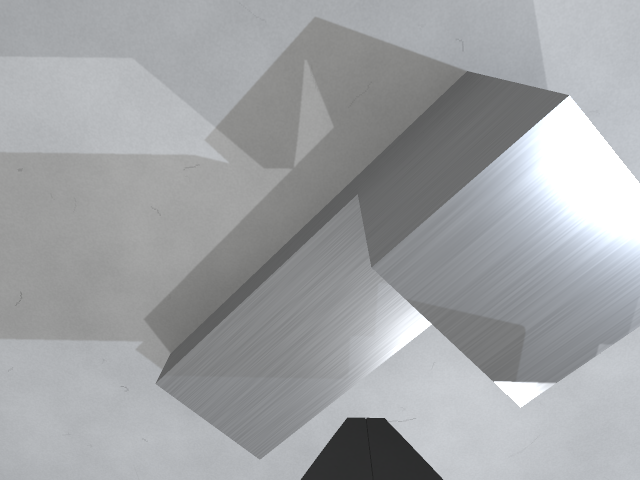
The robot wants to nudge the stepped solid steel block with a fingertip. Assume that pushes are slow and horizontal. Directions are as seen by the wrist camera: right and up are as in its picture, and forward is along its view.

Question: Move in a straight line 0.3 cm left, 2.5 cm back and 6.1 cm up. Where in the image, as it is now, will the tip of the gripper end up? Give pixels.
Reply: (361, 157)

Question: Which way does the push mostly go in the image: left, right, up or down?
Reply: up

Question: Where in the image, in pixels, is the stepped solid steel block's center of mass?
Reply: (411, 263)

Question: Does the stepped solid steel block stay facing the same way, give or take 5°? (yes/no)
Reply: no

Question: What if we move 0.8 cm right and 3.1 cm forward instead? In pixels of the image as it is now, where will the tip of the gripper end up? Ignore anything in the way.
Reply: (383, 392)

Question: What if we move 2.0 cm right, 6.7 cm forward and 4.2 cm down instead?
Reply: (403, 473)

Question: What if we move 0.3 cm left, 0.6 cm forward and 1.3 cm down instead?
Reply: (351, 474)

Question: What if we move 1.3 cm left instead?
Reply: (308, 432)

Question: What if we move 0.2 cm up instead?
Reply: (364, 425)
